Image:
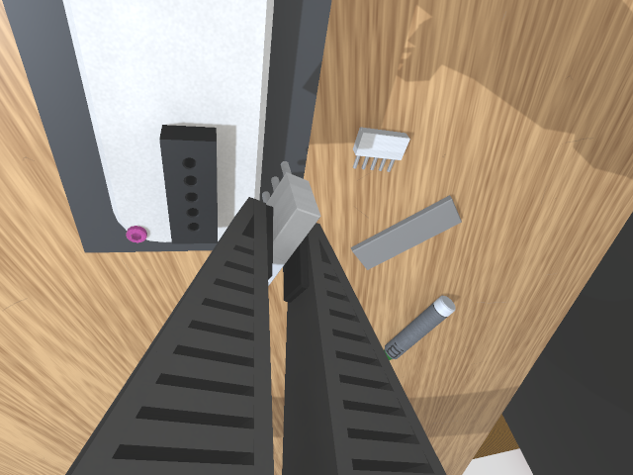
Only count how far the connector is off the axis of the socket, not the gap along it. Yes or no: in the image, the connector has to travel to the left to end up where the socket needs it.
Yes
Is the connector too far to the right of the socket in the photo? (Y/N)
Y
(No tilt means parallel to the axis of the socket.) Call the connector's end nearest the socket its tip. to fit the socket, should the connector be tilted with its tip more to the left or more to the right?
right
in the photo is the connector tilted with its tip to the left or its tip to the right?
left
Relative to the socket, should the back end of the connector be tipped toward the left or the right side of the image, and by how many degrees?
Toward the left side, 2 degrees
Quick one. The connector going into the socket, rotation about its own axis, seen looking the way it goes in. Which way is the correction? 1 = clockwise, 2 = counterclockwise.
2
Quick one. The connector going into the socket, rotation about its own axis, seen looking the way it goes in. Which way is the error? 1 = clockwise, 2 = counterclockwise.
1
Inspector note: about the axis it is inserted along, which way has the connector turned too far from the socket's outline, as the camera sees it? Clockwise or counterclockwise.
clockwise
